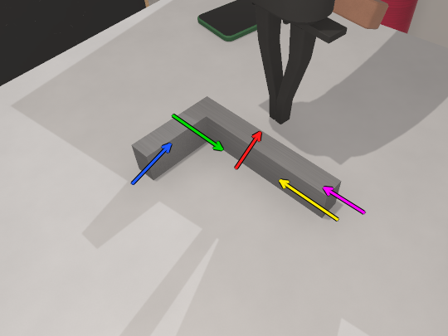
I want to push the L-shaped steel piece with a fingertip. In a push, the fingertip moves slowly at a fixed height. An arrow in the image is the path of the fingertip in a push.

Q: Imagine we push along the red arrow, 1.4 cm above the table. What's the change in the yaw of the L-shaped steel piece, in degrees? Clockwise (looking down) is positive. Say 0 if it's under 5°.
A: -14
